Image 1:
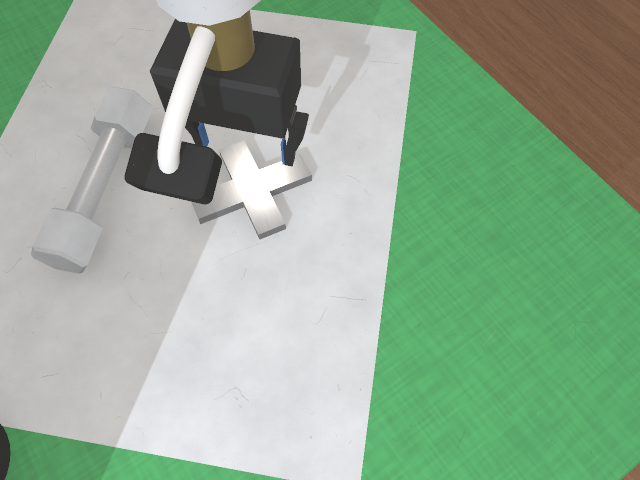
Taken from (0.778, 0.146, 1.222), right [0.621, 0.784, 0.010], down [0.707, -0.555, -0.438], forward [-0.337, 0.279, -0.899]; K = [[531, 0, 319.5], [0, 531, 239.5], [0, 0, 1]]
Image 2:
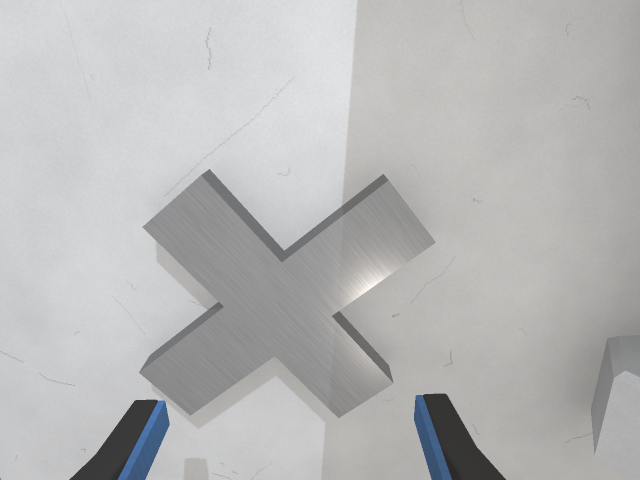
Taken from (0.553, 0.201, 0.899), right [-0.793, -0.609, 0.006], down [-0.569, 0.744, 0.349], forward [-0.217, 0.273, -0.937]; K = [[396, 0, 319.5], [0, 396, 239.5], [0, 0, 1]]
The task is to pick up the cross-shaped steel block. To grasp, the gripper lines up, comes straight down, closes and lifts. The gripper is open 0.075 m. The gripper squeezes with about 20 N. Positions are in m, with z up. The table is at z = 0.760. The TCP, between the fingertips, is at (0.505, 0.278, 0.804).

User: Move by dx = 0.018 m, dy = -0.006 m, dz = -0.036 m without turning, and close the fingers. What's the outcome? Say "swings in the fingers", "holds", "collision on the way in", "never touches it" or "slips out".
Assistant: holds

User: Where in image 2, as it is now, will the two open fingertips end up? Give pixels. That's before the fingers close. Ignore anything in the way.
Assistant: (168, 307) and (367, 303)

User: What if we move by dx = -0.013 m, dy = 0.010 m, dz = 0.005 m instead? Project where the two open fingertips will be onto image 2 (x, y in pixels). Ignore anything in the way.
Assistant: (181, 465) and (426, 460)

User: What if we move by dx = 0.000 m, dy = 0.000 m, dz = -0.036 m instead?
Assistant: (200, 342) and (393, 338)
